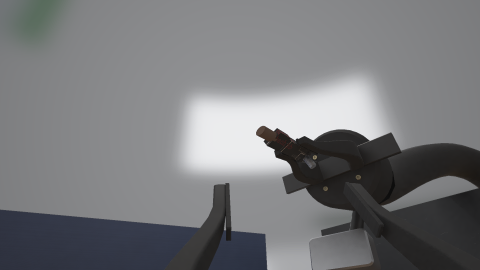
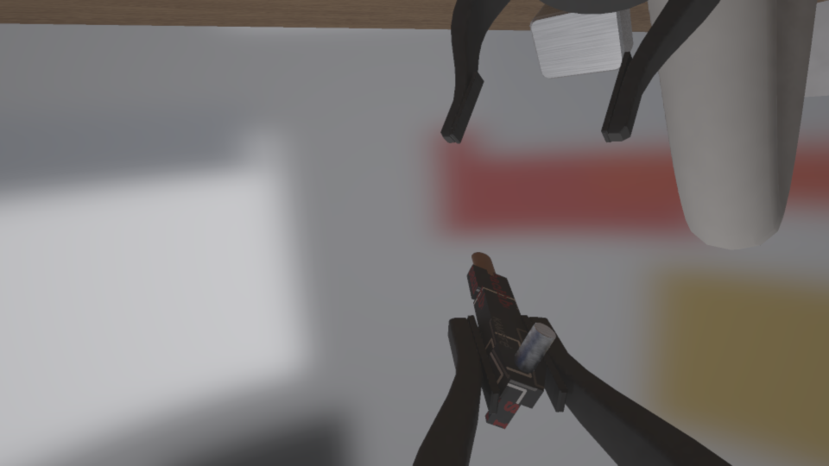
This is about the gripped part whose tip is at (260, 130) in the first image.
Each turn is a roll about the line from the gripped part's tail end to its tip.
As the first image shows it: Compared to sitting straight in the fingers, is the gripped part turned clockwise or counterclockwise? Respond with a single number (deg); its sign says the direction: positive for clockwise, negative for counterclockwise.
-21
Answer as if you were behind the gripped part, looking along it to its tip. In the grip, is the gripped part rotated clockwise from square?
Yes
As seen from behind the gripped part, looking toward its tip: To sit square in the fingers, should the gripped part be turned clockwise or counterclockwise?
Counterclockwise
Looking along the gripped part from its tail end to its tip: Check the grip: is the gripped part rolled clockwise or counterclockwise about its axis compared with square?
Clockwise
